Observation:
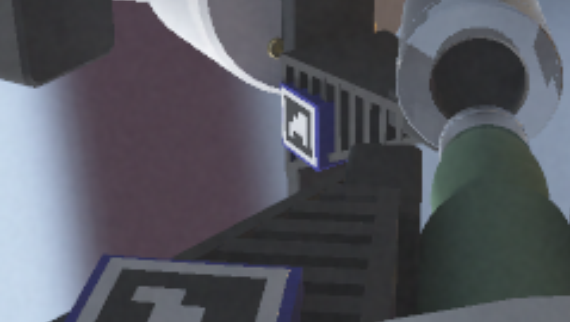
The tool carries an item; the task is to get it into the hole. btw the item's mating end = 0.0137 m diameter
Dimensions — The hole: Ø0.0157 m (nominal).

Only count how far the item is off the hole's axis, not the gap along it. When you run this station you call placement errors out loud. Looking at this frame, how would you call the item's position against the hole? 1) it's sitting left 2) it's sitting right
1
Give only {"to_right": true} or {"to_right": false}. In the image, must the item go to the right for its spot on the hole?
{"to_right": true}
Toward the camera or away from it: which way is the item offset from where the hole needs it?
Away
